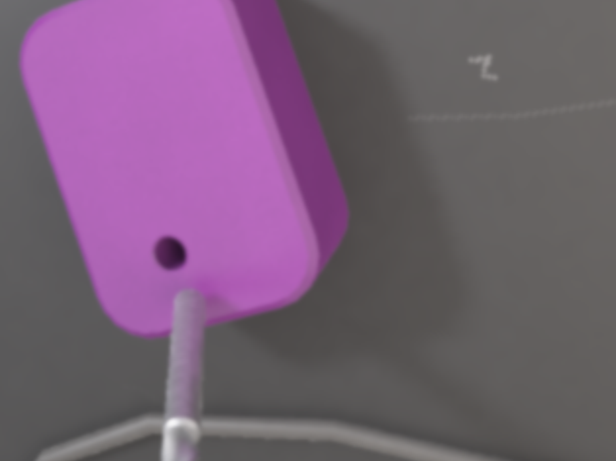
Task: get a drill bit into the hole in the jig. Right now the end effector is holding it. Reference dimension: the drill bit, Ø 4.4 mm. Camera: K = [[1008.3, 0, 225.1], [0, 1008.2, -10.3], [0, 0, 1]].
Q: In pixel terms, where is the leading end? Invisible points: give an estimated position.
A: (190, 300)

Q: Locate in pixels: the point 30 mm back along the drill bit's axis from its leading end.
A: (181, 447)

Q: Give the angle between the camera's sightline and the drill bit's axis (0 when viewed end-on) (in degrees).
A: 32.6 degrees

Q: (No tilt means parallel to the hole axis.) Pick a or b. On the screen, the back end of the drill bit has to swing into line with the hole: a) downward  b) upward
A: b

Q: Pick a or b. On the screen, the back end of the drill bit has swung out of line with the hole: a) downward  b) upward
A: a

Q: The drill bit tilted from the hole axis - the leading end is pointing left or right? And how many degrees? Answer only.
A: Left, 17.8 degrees

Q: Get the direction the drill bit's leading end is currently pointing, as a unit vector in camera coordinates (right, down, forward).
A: [0.00, -0.27, 0.96]

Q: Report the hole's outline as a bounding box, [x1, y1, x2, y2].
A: [153, 237, 186, 271]

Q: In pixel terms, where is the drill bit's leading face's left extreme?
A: (178, 301)

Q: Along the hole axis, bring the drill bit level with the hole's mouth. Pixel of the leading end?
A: (195, 295)

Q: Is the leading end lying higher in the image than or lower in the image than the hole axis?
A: Lower

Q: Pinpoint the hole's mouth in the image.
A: (169, 254)
